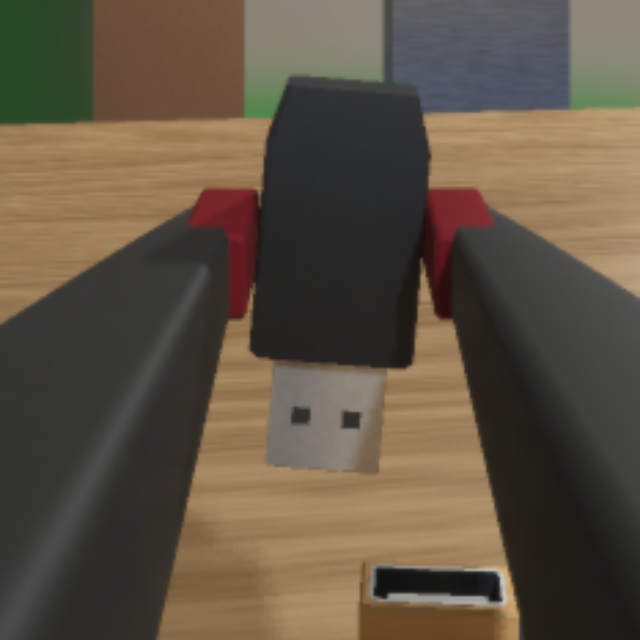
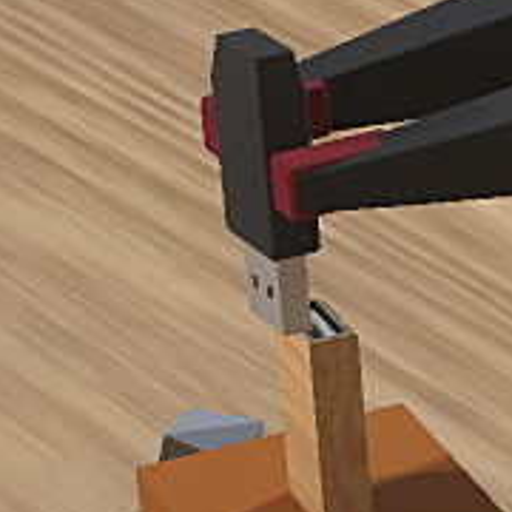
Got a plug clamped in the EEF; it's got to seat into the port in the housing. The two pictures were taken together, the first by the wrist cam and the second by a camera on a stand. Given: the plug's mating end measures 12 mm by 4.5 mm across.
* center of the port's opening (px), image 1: (437, 585)
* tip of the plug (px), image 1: (321, 459)
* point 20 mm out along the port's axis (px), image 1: (437, 380)
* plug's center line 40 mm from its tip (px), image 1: (352, 88)
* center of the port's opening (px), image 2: (314, 319)
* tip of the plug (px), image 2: (281, 321)
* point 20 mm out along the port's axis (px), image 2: (303, 192)
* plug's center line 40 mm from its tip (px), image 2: (254, 45)
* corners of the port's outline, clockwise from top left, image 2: (284, 306), (314, 299), (345, 332), (314, 339)
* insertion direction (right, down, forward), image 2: [0.05, 0.85, 0.53]
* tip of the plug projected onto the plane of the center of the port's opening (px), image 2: (285, 366)
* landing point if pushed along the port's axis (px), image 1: (321, 526)
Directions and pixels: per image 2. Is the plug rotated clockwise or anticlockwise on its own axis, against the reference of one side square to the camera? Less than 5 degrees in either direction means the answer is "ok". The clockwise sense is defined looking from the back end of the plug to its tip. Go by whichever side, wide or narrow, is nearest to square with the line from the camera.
anticlockwise
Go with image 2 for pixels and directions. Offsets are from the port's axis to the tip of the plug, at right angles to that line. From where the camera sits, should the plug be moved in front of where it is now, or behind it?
behind
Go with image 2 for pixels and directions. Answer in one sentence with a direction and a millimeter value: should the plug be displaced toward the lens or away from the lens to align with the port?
It should be displaced 14.3 mm away from the lens.
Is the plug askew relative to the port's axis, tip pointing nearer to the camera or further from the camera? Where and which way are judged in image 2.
nearer
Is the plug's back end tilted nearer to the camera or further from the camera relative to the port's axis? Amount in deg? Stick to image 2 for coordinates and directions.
further, 5 degrees
